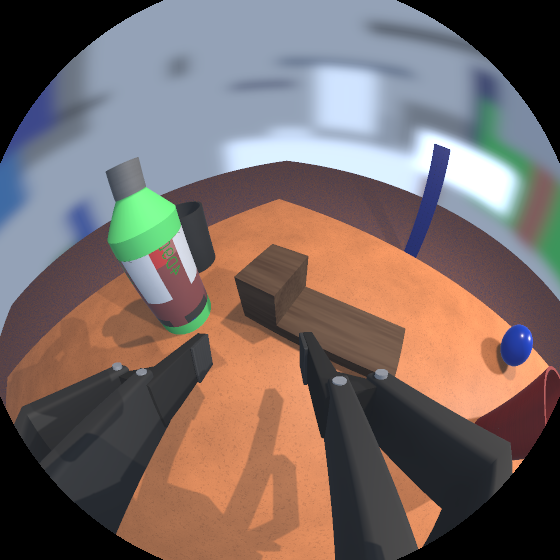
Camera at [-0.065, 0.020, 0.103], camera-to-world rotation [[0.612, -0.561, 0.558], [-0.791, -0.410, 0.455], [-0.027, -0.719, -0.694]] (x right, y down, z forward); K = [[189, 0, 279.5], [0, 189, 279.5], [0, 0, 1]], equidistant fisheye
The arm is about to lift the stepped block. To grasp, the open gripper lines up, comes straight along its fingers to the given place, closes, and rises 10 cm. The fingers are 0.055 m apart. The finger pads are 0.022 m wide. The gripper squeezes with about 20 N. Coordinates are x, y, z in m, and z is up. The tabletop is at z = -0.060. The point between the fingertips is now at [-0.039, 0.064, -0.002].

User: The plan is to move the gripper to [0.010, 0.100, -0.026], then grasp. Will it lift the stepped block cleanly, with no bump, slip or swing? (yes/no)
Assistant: no

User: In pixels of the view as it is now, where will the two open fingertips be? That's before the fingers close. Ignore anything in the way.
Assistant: [234, 299] and [294, 297]

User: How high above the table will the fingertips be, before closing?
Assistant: 0.034 m
